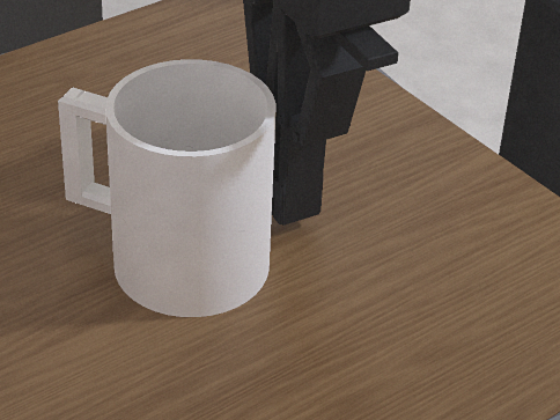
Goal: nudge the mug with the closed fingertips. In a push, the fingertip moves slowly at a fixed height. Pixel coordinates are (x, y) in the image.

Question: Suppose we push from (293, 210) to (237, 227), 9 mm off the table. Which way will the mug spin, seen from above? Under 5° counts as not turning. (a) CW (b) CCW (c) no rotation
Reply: c
